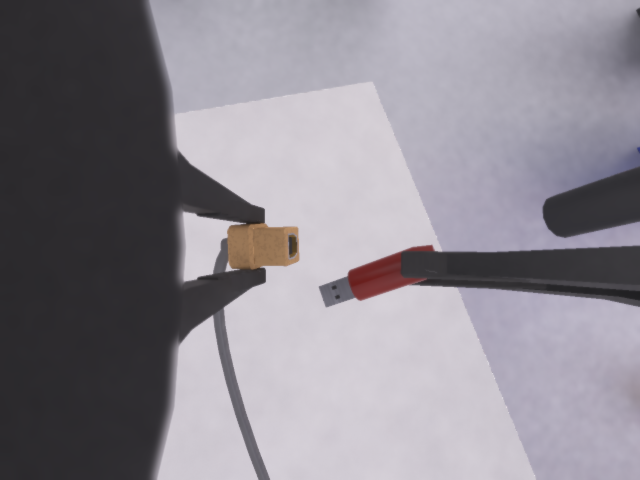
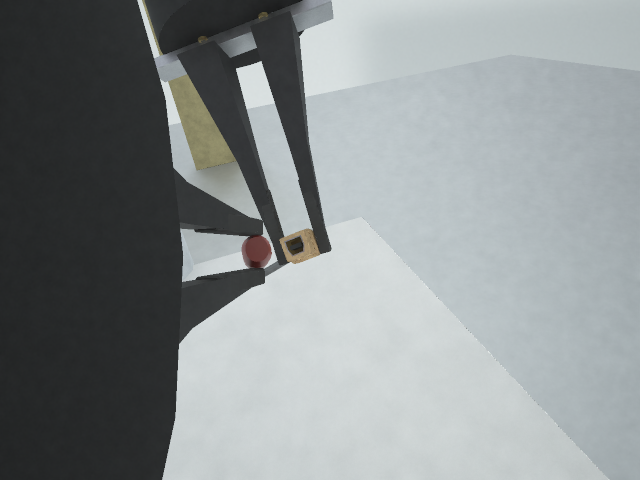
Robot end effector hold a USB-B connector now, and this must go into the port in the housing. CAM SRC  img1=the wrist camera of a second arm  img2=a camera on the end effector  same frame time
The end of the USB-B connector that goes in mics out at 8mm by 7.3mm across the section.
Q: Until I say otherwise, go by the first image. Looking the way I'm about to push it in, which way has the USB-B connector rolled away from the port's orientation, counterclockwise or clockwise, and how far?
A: Clockwise, 6°.
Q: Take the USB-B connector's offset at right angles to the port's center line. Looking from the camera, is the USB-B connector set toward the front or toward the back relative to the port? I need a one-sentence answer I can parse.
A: It is set toward the back.
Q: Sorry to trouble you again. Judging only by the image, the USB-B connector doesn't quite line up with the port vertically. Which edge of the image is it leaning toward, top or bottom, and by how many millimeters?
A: Bottom, 18.3 mm
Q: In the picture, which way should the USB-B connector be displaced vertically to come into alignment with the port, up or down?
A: Up
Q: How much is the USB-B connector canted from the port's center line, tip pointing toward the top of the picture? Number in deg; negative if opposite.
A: -21
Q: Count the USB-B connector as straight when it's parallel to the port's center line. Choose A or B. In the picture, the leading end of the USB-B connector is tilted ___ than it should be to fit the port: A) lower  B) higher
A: A
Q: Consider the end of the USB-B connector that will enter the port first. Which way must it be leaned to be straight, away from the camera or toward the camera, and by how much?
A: Toward the camera, 3°
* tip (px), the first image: (325, 295)
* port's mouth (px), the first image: (292, 245)
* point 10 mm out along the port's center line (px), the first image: (317, 245)
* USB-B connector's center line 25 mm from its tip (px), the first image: (388, 273)
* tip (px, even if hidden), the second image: (255, 258)
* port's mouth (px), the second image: (295, 246)
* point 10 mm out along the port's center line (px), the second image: (290, 246)
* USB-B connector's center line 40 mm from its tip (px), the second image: (256, 249)
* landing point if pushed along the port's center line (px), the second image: (263, 258)
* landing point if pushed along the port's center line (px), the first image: (294, 294)
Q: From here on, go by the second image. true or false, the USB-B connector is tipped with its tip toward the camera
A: false
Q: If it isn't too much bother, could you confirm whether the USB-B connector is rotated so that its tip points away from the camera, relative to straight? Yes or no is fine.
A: Yes
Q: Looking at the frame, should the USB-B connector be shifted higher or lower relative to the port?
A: Higher
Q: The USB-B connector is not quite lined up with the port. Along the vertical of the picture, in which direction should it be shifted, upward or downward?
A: Upward
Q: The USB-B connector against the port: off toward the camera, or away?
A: away
